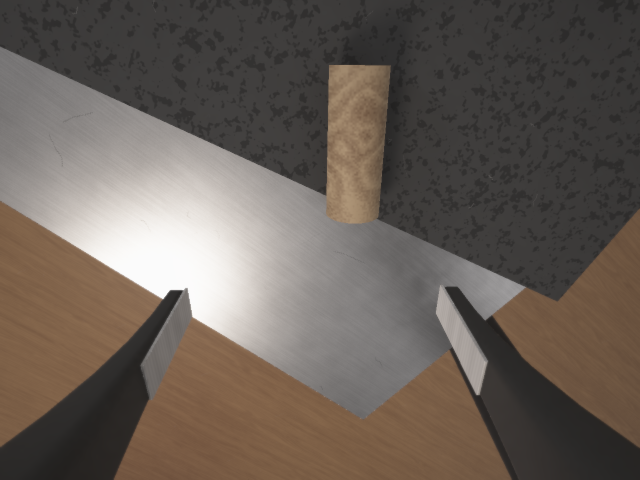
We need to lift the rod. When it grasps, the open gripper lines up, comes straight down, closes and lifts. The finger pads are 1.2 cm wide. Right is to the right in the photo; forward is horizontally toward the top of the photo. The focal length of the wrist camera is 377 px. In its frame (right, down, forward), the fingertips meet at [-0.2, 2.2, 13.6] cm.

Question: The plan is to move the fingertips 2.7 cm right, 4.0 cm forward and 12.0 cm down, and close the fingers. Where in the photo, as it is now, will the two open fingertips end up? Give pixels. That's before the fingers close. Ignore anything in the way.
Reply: [283, 132] and [430, 132]

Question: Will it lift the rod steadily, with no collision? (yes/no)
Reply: yes
